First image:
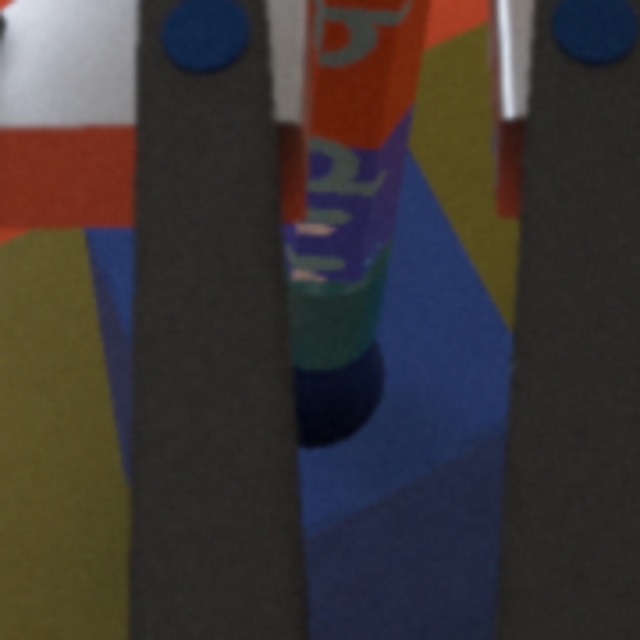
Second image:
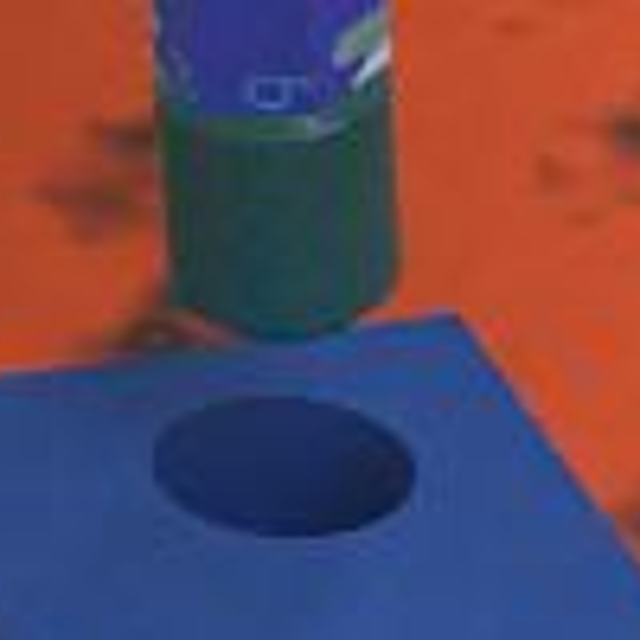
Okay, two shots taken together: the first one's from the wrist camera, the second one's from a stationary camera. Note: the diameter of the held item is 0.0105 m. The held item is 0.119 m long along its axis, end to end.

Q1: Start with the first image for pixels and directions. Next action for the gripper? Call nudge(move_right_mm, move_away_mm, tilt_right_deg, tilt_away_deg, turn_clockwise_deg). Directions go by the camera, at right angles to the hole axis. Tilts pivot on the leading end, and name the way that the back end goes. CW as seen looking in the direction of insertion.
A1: nudge(-0.4, -0.2, -6, -4, 0)
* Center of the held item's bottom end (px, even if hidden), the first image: (316, 316)
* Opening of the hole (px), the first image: (315, 376)
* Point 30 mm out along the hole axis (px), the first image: (305, 179)
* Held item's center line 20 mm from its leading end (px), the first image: (337, 164)
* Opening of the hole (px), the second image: (283, 466)
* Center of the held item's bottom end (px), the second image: (286, 287)
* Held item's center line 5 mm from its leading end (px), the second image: (279, 191)
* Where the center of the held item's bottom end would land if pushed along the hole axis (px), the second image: (275, 467)
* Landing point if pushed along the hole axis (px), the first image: (319, 373)
